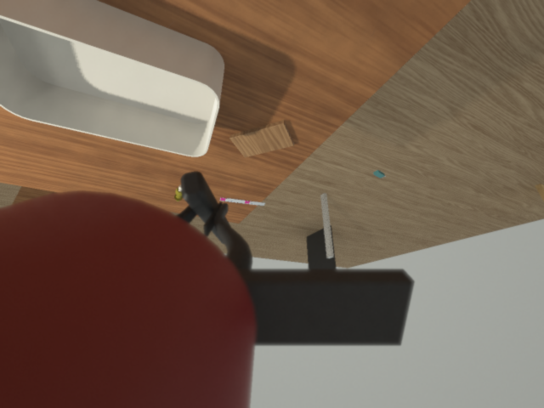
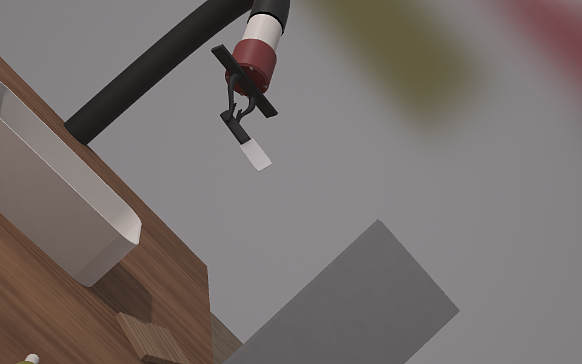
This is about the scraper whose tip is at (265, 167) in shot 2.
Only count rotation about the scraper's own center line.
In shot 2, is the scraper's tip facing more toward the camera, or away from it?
toward
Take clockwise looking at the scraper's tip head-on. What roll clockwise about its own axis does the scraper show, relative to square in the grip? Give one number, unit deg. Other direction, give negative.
12
